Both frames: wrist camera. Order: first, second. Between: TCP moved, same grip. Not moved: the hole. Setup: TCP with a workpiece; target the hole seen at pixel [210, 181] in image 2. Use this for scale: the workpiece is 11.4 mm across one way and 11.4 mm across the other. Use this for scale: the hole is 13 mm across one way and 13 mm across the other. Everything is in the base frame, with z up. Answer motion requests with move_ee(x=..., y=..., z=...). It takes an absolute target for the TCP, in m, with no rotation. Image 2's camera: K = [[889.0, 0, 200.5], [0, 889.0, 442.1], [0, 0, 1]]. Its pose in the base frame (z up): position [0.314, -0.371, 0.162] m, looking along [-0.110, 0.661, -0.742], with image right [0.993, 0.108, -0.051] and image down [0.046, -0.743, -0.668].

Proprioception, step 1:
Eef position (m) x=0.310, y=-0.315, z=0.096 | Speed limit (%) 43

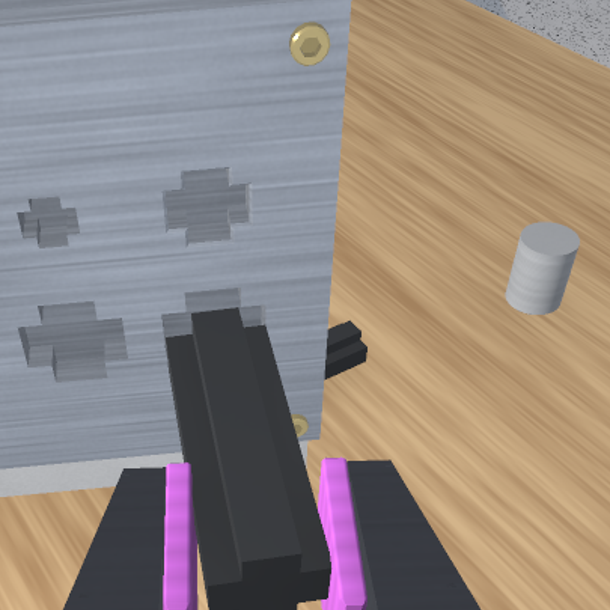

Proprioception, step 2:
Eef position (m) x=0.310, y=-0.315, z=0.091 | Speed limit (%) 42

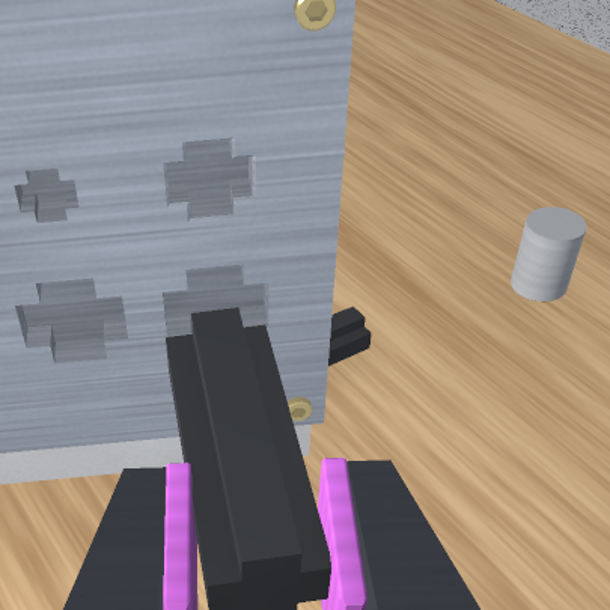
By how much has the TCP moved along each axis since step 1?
x=0.000, y=0.000, z=-0.005
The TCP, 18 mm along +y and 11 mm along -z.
move_ee(x=0.310, y=-0.297, z=0.080)
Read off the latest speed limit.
42%
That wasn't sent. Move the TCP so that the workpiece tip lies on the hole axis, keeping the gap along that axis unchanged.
move_ee(x=0.313, y=-0.314, z=0.085)
